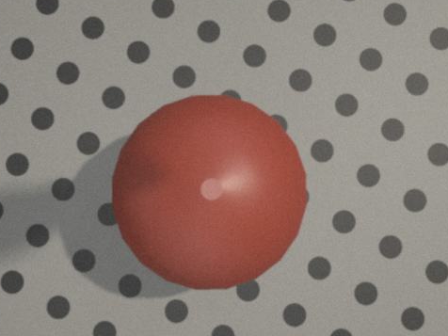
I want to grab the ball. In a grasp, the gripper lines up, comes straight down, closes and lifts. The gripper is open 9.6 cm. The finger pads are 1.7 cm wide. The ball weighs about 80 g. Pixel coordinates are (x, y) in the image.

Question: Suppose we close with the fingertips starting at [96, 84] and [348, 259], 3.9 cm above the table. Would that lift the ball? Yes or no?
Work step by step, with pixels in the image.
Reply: Way in: clear.
The fingers overlap it by 2.4 cm from their tips.
Width at the pads: 5.9 cm
Once gripped, the pads press on it about 10° from head-on.
Weight: about 80 g
Center of mass: [209, 191], 0.7 cm horizontally from the middle of where it's gripped
The pads can hold that.
Answer: Yes
